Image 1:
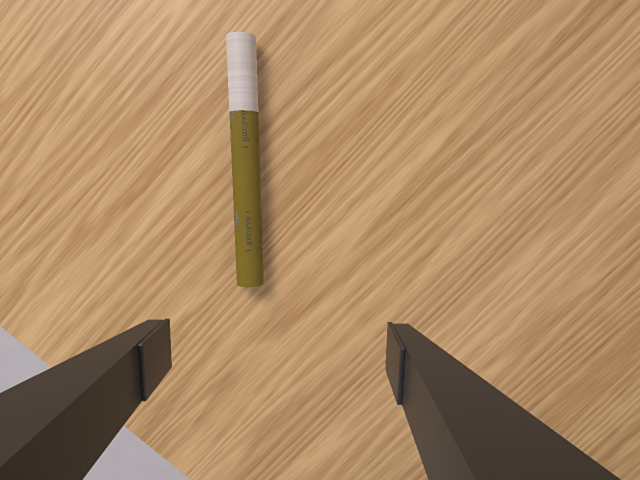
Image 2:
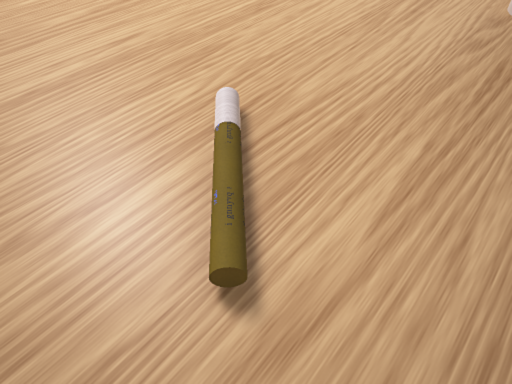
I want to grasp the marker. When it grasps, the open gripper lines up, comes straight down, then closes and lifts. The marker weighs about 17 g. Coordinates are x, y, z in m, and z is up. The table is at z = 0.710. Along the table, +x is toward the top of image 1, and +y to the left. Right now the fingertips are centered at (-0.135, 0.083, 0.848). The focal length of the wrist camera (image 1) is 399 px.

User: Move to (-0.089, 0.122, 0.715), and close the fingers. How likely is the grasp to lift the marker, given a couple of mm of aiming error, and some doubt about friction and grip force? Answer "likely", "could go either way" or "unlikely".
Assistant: likely

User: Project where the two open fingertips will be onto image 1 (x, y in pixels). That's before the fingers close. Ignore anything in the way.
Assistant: (180, 174) and (283, 176)
